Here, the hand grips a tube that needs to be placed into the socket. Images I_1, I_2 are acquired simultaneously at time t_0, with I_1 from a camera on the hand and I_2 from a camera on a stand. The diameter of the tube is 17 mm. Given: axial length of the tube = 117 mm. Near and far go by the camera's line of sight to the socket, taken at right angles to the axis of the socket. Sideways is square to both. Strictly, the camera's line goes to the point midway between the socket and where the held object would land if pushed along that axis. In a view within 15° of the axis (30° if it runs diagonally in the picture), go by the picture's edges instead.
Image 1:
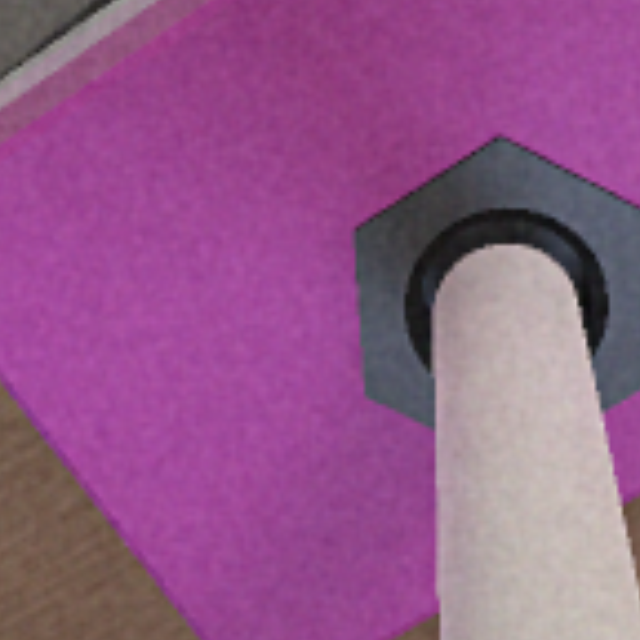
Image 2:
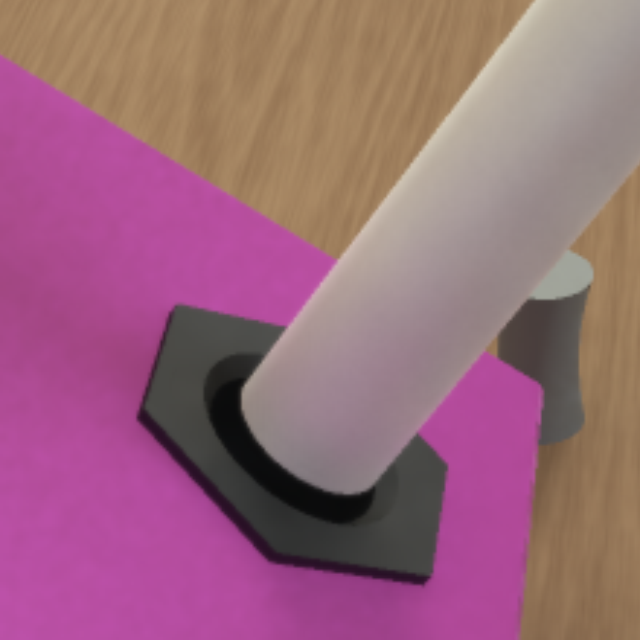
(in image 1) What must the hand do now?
It's lined up and straight, so guide it straight in.
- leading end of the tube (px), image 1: (505,315)
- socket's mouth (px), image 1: (506,308)
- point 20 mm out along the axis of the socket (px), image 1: (512,365)
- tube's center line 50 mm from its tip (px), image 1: (524,476)
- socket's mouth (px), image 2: (302,437)
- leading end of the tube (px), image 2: (311,432)
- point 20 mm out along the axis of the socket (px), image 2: (408,304)
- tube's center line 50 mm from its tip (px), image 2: (596,71)
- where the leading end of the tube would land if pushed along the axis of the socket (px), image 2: (304,440)
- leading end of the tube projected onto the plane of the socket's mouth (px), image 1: (505,311)
